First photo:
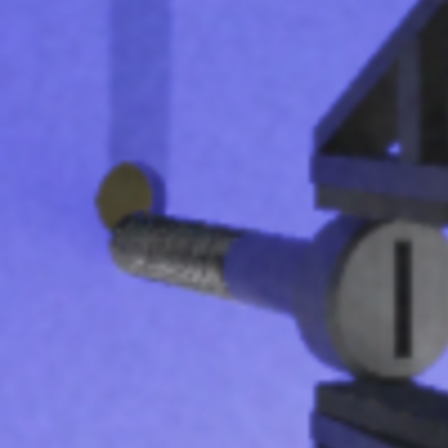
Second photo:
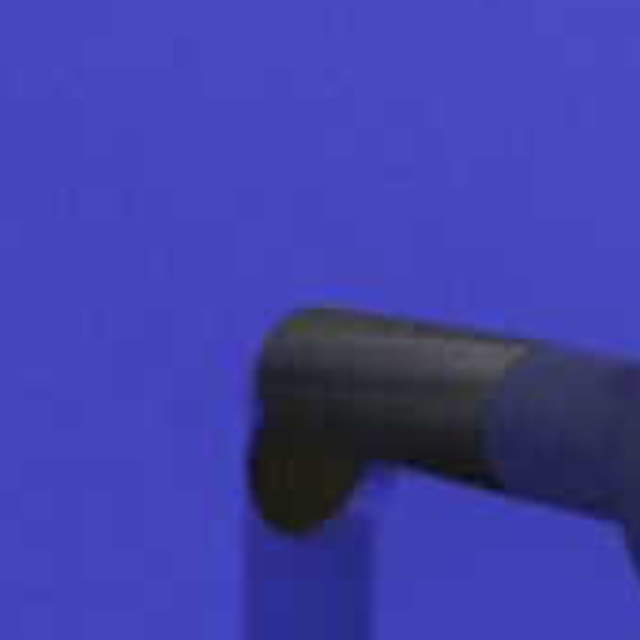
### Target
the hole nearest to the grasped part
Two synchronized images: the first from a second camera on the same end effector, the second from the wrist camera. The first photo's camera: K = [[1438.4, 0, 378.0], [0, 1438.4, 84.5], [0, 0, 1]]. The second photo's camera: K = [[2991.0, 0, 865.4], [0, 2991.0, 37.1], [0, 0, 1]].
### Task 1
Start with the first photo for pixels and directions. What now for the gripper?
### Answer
Move the grasped part 3.7 mm up in the image and 1.3 mm closer to the camera. Then slide it straight in.
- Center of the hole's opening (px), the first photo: x=131, y=200
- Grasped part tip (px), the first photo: x=137, y=243
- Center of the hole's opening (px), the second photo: x=323, y=462
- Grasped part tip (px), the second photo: x=314, y=371
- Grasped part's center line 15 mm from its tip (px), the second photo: x=479, y=407
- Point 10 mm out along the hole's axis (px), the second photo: x=429, y=491
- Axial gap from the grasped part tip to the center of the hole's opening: 0.1 mm
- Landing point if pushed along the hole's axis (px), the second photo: x=312, y=371
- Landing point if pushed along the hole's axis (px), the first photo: x=136, y=243
